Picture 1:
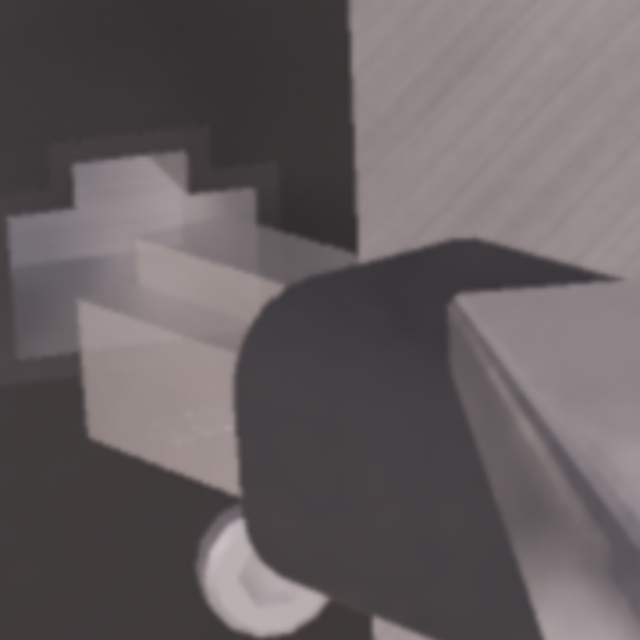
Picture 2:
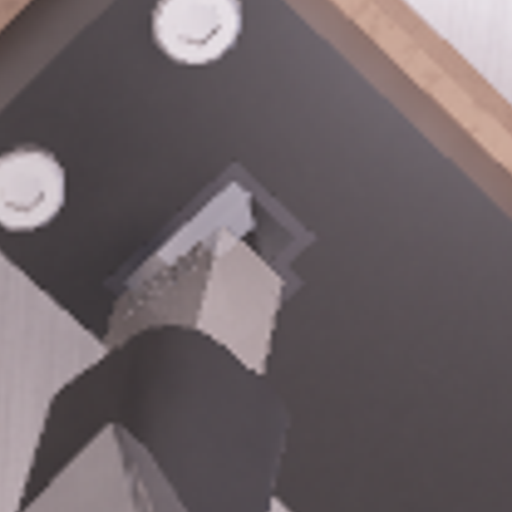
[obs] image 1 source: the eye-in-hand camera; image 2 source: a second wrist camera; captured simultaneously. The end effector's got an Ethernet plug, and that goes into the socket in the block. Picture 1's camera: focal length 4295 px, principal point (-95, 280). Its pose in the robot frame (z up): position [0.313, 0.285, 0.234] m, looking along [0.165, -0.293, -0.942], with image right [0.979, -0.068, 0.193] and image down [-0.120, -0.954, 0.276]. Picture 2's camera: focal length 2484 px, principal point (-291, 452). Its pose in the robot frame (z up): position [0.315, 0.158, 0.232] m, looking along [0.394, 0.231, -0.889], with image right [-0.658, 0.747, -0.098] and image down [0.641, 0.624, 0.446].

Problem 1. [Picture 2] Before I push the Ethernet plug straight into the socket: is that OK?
No. Swing the Ethernet plug's rear end 16° to the right and 13° nearer to the camera, pivoting on its tip. Move the Ethernet plug 1.1 mm to the right and 0.8 mm further from the camera. Then guide it straight in.
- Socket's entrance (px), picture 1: (135, 273)
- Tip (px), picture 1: (183, 339)
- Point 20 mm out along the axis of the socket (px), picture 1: (247, 400)
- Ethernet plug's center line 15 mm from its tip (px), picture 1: (381, 407)
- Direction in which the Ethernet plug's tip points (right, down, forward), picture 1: [-0.52, -0.19, 0.84]
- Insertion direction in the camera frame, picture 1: [-0.19, -0.28, 0.94]
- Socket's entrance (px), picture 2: (208, 260)
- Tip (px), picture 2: (199, 287)
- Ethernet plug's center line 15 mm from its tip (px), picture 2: (167, 411)
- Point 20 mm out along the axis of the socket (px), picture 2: (230, 363)
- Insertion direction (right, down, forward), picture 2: [0.10, -0.45, 0.89]
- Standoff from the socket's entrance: 6.8 mm
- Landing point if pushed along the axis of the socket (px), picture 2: (192, 254)
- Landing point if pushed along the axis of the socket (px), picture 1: (147, 298)
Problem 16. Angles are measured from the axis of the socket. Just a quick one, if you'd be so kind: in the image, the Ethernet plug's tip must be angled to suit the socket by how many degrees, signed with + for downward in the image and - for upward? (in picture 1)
-3°
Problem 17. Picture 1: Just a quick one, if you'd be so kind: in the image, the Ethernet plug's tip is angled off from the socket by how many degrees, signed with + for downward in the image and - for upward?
+3°
